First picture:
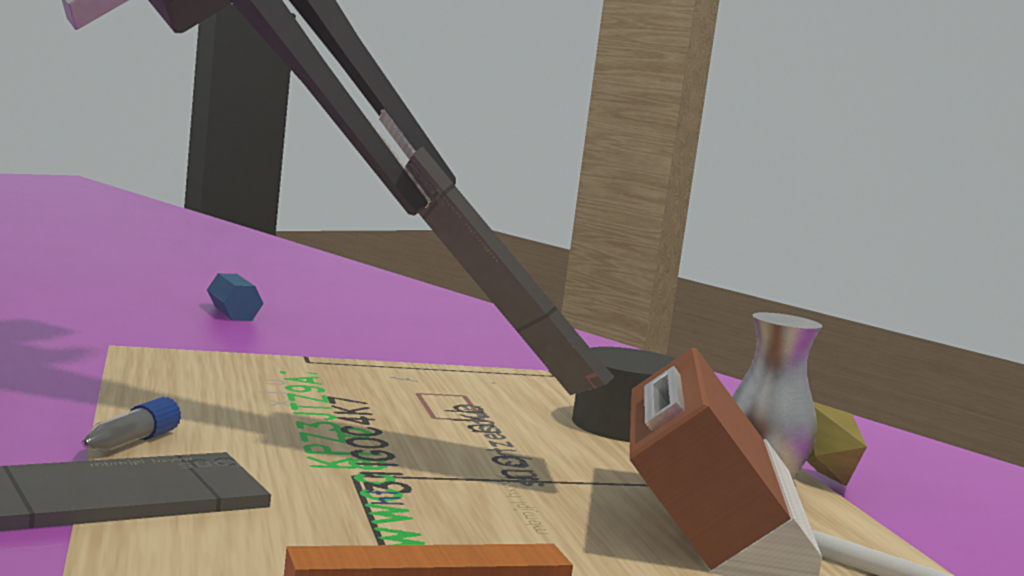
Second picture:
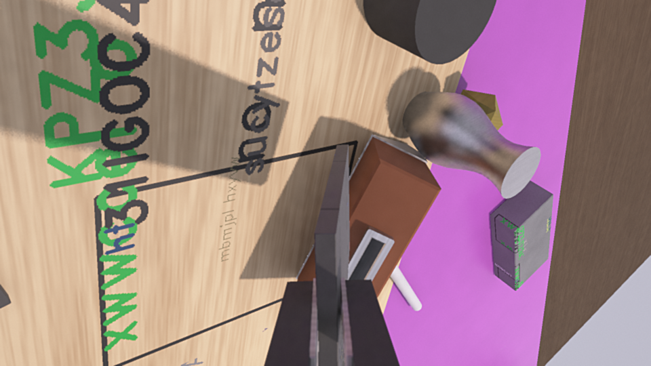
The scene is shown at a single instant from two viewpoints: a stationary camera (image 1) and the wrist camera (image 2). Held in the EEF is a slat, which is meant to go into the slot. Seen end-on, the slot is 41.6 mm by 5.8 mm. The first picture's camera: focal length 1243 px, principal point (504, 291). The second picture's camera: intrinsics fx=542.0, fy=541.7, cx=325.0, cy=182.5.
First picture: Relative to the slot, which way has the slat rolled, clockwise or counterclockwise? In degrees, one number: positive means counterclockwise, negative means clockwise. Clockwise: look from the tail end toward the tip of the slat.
+28
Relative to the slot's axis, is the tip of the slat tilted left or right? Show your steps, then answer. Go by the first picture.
Tip at (591, 386)
50 mm back along its center line: (499, 276)
If it were straight, that would be at (506, 271)
The difference has a component of 8.4 px left
At about 2.88 px/mm, that's 8.4 / 2.88 = 2.9 mm
Its tail end leans asin(2.9 / 50) = 3° that way, so its tip points right
Final answer: Right
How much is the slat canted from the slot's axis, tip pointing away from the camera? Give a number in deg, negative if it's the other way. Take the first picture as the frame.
-2
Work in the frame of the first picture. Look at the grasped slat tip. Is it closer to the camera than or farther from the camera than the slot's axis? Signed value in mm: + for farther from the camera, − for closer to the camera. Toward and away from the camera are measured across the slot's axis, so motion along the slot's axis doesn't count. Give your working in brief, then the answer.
The first picture: tip at (591, 386), slot at (660, 392)
The second picture: tip at (343, 196), slot at (354, 282)
Let g be the gap along the axis, d the offset away from the first picture's camera, and s the offset to the right in the first picture
s ≈ -17.3 mm
In the first picture it looks 15.6 mm out along the axis: 0.98 g + 0.2 d = 15.6
In the second picture it looks -32.5 mm out along the axis: 0.46 g - 0.82 d + 0.33 s = -32.5
Solving: g = 8.3 mm, d = 37.3 mm
Final answer: +37.3
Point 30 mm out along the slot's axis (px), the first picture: (604, 317)
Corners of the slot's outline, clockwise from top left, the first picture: (652, 382), (666, 373), (669, 404), (653, 414)
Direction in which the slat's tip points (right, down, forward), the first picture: [0.64, 0.77, 0.03]
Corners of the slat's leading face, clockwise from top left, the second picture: (337, 144), (348, 144), (349, 245), (338, 245)
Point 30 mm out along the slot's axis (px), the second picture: (357, 320)
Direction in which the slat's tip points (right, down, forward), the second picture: [0.07, -0.24, 0.97]
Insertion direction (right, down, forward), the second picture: [0.02, -0.29, 0.96]
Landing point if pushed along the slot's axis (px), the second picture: (343, 189)
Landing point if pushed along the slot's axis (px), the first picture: (605, 405)
